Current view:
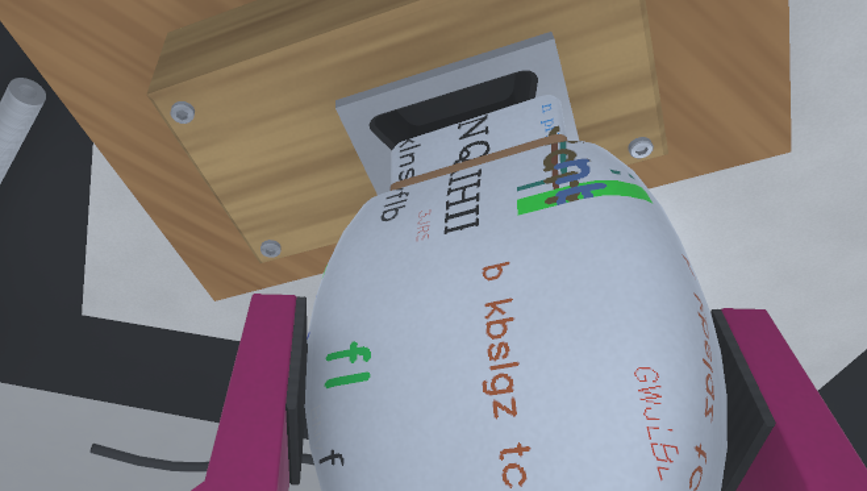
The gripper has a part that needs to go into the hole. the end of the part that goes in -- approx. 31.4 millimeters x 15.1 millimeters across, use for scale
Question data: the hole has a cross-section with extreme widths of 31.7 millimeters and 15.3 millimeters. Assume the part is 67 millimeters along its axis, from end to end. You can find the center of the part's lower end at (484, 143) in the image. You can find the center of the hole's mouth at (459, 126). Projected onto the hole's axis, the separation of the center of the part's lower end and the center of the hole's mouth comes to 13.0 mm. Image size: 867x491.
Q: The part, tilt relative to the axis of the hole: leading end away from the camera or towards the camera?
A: Towards
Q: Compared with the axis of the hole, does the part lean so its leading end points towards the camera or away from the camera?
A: Towards
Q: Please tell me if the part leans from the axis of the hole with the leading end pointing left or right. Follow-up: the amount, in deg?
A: 6° right
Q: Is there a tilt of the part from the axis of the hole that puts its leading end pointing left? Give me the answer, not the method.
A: No
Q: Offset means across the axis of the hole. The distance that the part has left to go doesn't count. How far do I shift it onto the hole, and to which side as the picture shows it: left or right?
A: 4.0 mm to the left
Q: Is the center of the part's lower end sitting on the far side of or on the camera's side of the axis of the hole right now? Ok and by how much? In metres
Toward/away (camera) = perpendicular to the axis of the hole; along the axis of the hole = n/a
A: 0.0053 m to the camera's side
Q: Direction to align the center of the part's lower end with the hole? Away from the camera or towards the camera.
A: Away
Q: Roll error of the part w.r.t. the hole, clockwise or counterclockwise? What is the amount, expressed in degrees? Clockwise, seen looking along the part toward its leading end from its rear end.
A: 9° counterclockwise
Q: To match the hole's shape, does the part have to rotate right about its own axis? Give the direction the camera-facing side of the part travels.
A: Yes
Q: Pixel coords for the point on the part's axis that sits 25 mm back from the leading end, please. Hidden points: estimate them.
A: (493, 261)
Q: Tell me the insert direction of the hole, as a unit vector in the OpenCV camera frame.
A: [0.02, -0.65, 0.76]
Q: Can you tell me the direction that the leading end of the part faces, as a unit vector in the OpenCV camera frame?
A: [0.07, -0.79, 0.61]
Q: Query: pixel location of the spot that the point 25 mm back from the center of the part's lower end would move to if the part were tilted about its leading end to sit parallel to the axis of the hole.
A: (506, 243)
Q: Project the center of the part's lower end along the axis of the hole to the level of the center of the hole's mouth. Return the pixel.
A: (475, 101)
